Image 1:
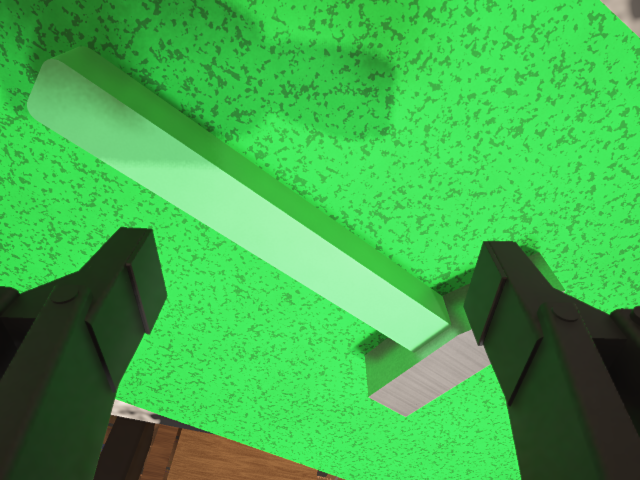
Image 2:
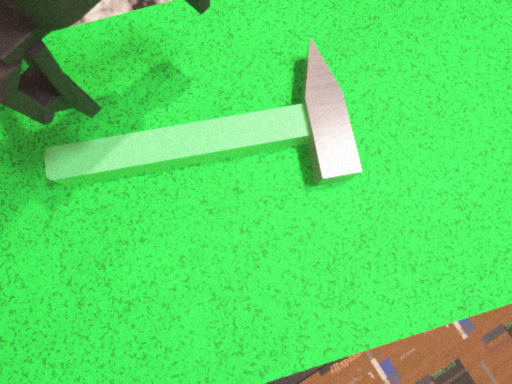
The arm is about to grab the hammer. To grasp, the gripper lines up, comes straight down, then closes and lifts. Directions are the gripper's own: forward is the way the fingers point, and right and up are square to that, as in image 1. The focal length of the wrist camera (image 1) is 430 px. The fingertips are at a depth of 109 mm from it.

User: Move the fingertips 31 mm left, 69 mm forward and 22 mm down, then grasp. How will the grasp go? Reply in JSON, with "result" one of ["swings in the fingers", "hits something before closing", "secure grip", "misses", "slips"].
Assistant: {"result": "swings in the fingers"}
